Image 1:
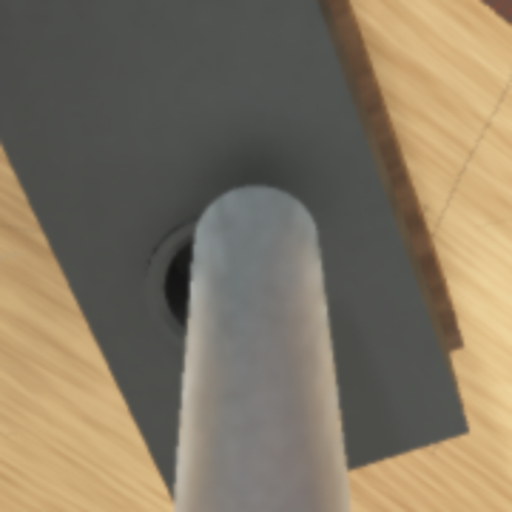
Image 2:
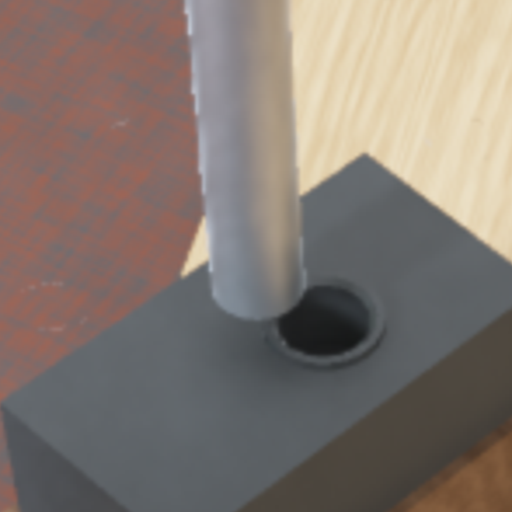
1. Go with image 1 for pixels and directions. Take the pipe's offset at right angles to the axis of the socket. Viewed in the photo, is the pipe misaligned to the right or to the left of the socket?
Right

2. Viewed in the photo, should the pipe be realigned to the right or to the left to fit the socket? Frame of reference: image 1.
Left

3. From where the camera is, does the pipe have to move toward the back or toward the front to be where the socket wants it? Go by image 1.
back

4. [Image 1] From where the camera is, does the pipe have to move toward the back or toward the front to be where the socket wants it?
back

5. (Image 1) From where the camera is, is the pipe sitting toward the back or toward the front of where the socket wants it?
front
